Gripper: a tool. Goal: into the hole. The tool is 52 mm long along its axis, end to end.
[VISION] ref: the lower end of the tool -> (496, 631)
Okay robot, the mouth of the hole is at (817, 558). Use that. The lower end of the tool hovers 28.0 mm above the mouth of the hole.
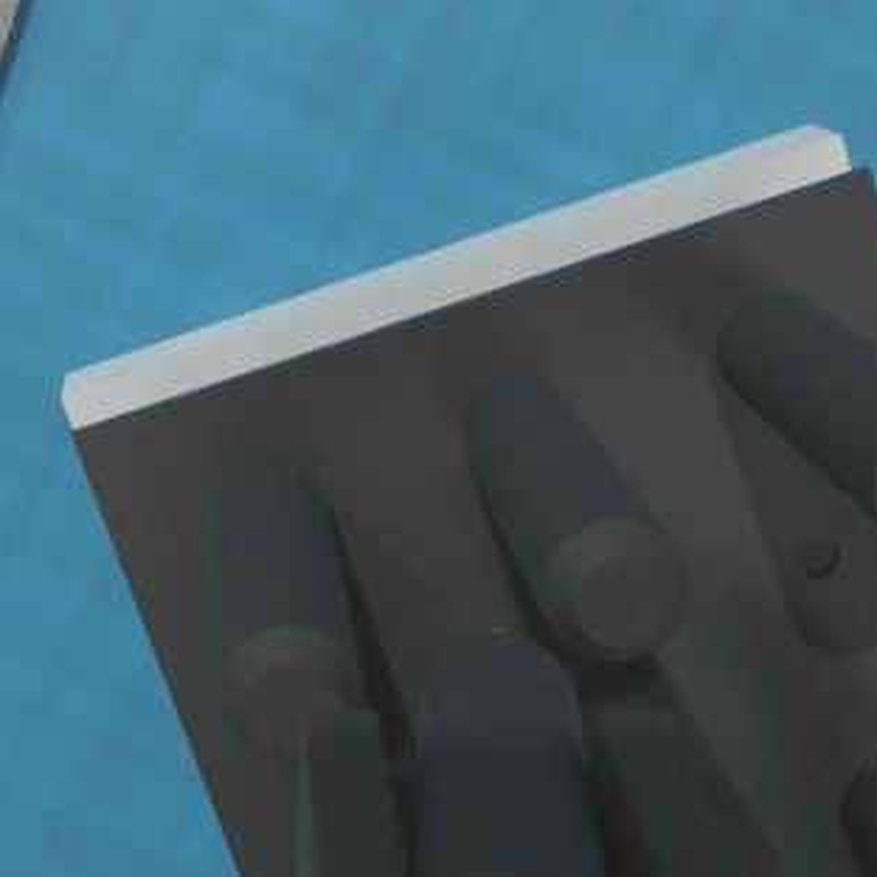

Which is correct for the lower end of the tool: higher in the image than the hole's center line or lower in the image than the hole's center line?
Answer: Higher
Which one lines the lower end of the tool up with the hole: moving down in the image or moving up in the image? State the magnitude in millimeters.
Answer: 5.9 mm down
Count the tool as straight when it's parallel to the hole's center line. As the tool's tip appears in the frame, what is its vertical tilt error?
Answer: Tip tilted down
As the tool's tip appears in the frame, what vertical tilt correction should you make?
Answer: Tip tilted up
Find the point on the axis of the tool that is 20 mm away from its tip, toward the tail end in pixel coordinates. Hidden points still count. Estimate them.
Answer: (499, 732)
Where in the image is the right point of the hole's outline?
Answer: (839, 558)
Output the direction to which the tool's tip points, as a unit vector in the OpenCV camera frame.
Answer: [0.17, -0.09, 0.98]
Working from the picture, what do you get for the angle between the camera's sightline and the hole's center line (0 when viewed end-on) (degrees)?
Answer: 31
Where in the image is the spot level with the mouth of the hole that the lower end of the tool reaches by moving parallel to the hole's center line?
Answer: (442, 501)
